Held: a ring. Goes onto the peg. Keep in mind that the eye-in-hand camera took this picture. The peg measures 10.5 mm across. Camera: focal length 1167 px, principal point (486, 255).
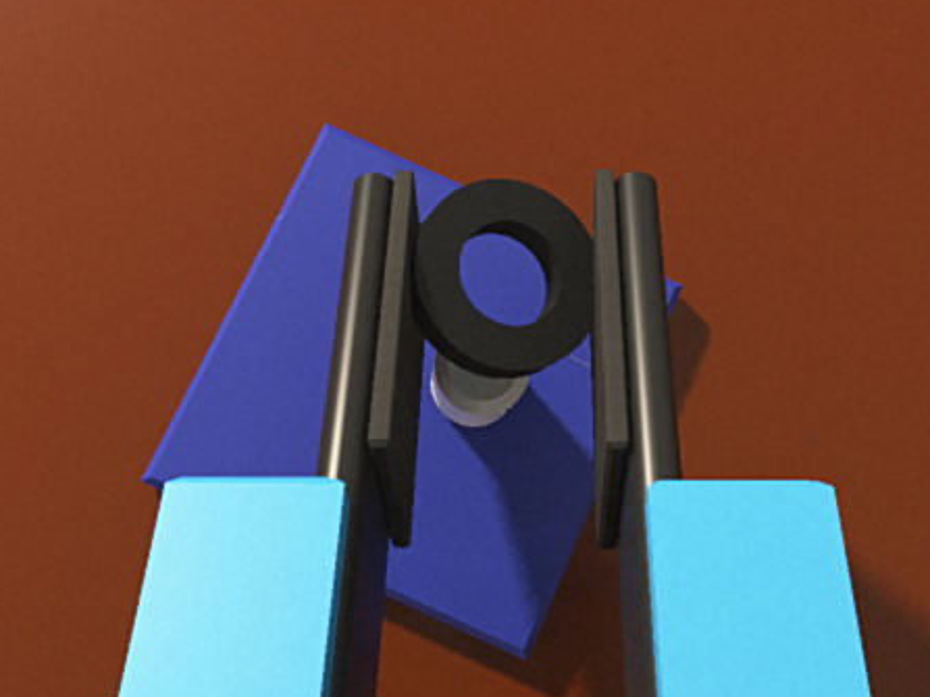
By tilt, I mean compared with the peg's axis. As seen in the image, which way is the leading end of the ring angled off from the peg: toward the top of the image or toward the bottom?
bottom

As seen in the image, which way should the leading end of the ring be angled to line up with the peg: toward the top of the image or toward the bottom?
top

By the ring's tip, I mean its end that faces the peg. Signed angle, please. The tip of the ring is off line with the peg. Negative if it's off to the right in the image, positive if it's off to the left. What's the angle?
14.8°

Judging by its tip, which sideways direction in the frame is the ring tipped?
Left

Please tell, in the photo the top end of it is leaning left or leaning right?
right

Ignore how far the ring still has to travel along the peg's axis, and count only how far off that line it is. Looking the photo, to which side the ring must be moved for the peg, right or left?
Left

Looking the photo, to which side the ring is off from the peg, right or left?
Right

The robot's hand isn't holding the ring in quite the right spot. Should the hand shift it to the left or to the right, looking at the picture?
It should shift it to the left.

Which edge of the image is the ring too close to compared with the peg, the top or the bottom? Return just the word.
top

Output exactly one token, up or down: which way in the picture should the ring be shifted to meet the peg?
down
